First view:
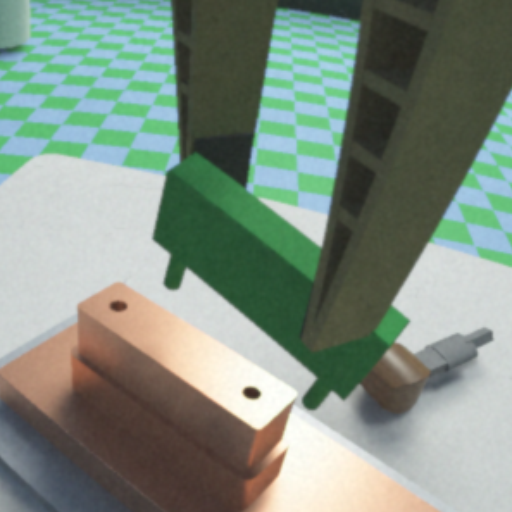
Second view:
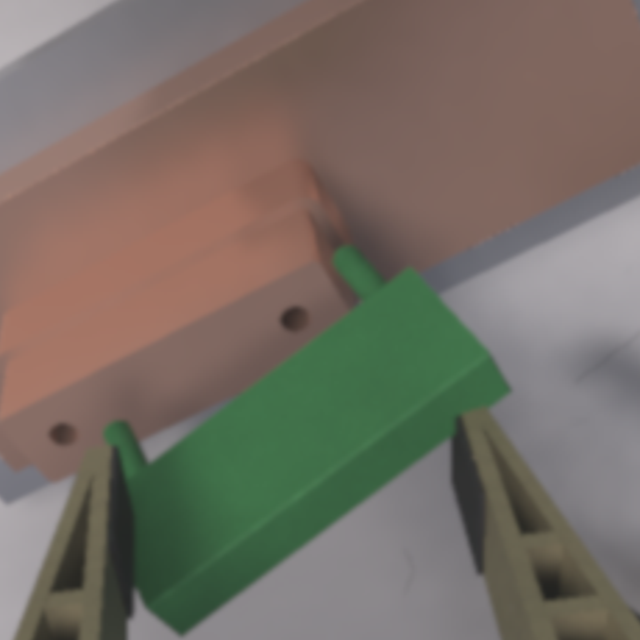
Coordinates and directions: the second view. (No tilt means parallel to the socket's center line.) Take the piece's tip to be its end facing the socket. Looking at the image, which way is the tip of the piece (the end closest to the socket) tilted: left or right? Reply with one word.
left
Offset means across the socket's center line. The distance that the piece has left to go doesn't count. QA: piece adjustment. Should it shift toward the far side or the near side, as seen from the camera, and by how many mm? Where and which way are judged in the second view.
Far side, 11 mm
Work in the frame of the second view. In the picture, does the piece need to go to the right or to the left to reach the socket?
It needs to go to the left.
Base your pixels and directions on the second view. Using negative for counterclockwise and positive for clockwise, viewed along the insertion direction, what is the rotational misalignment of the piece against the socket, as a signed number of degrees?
-2°
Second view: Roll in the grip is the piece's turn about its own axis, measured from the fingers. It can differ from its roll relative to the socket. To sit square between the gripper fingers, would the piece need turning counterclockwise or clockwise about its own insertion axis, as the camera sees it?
Clockwise
